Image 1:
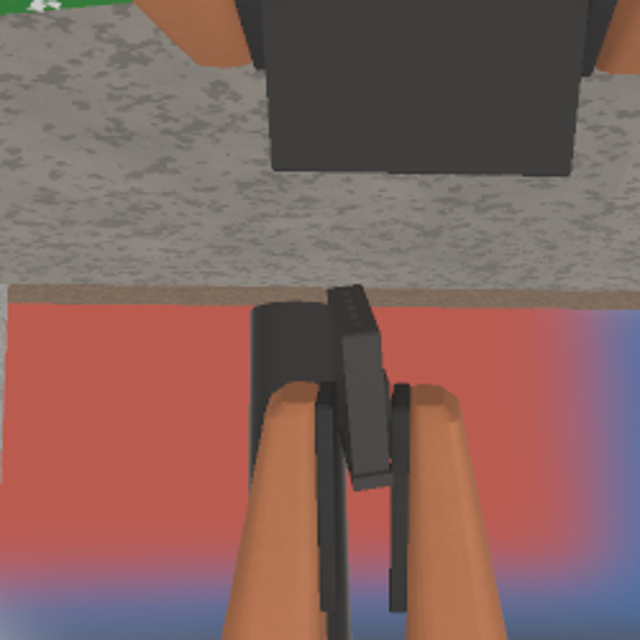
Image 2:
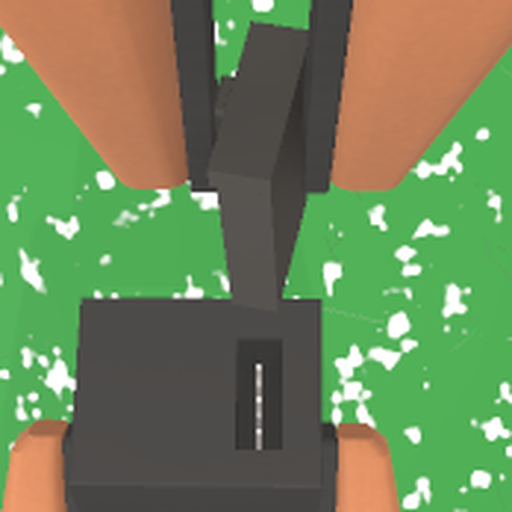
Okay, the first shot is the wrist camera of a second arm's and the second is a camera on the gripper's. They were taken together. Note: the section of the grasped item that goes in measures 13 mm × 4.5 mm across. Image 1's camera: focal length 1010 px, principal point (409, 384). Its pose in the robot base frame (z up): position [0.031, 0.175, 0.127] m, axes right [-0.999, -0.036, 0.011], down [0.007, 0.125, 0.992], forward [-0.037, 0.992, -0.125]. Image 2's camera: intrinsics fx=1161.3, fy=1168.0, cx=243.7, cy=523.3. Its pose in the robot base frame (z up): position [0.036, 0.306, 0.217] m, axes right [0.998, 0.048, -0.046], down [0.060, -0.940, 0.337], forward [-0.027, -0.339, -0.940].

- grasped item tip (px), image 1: (352, 308)
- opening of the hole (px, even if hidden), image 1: (354, 135)
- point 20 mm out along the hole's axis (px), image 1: (357, 307)
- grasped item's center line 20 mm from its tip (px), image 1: (363, 445)
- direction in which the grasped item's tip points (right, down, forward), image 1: [-0.04, -0.85, -0.53]
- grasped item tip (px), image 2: (270, 250)
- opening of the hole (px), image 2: (259, 393)
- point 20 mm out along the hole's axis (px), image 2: (260, 302)
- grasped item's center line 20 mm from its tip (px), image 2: (261, 112)
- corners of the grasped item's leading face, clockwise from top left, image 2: (263, 190), (308, 198), (278, 314), (232, 305)
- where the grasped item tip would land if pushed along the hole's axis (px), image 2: (267, 359)
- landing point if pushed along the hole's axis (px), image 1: (348, 123)

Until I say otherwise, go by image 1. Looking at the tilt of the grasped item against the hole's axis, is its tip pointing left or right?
left

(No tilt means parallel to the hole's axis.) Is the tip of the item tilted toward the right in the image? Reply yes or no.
no

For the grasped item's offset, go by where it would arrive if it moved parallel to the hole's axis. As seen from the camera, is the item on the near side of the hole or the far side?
far

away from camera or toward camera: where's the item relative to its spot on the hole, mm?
away from camera, 4.3 mm

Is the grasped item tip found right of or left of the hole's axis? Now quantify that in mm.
left, 0.6 mm

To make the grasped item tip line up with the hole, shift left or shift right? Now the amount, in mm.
right, 0.6 mm

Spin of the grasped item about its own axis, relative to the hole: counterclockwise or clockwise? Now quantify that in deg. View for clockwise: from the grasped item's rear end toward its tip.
clockwise, 13 deg

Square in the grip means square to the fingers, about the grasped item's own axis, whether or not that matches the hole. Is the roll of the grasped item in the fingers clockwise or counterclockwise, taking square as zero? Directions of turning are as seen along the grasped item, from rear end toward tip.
clockwise
